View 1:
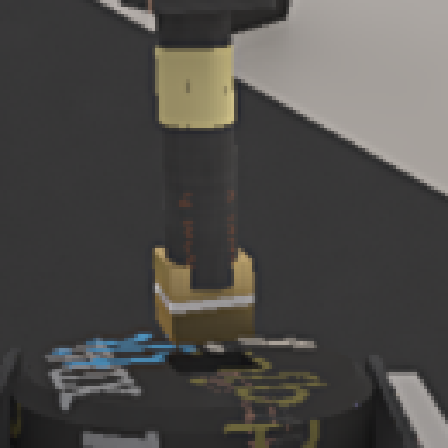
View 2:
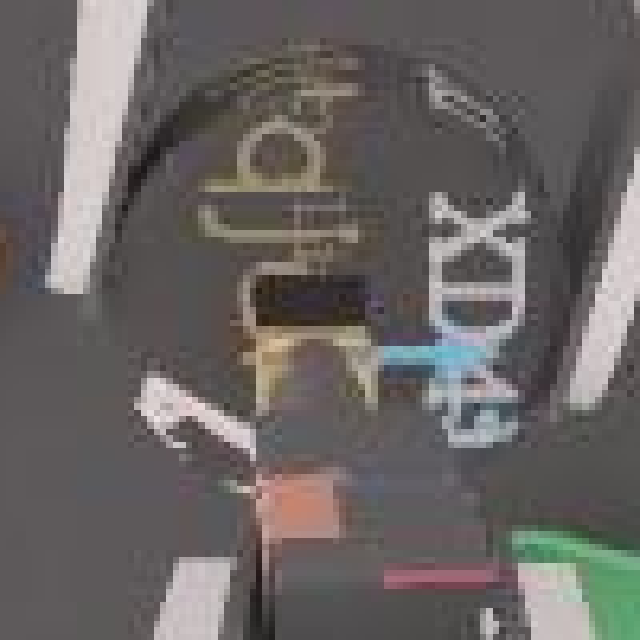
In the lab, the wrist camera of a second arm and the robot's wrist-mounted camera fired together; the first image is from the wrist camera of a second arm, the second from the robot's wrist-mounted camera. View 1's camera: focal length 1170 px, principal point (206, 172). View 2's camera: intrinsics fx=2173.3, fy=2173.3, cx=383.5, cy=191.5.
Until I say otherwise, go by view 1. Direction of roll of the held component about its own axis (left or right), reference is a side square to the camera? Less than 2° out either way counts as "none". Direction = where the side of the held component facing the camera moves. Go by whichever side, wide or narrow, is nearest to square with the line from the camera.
Right

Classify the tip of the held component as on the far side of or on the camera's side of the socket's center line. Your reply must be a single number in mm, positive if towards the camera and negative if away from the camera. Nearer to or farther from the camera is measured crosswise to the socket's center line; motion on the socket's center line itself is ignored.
-4

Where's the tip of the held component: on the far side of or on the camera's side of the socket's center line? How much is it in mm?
4 mm to the far side

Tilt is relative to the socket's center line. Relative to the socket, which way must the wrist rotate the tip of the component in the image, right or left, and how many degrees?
Left, 1.8 degrees

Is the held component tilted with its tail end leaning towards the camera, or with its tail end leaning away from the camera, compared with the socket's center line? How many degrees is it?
7.4° towards
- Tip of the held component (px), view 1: (204, 330)
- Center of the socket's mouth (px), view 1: (210, 361)
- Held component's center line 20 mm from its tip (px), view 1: (198, 180)
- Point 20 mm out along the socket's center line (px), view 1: (210, 205)
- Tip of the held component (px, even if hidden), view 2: (309, 379)
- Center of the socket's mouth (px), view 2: (310, 326)
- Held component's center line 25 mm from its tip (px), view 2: (329, 477)
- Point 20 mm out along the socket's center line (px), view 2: (312, 422)
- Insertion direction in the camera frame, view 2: [-0.04, -0.36, 0.93]
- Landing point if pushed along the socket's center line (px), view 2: (309, 365)
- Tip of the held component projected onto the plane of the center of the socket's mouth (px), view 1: (204, 354)

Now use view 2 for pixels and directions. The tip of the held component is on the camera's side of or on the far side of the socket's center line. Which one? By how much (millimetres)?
4 mm to the far side
